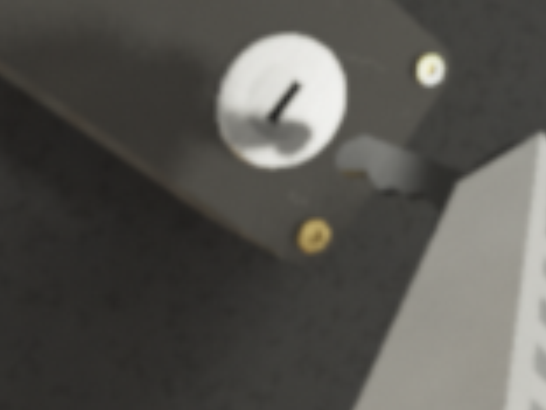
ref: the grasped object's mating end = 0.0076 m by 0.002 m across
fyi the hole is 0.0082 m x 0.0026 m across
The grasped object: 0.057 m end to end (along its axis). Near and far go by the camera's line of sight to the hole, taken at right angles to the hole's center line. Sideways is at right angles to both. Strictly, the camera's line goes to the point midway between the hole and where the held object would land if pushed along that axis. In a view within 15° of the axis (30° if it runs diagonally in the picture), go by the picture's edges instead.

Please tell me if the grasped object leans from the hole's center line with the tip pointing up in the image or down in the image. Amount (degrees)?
Up, 2°
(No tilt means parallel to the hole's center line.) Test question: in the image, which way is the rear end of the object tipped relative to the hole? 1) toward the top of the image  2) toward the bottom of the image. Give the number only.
2
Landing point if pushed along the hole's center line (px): (328, 147)
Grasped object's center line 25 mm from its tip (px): (431, 187)
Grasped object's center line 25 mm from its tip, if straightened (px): (417, 177)
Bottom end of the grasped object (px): (343, 152)
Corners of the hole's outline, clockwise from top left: (294, 77), (305, 85), (275, 125), (264, 116)
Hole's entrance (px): (284, 100)
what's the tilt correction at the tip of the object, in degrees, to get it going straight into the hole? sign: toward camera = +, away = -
-7°
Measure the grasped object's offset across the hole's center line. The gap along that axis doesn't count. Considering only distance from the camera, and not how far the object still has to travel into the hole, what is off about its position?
It is too far from the camera
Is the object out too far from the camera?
Yes
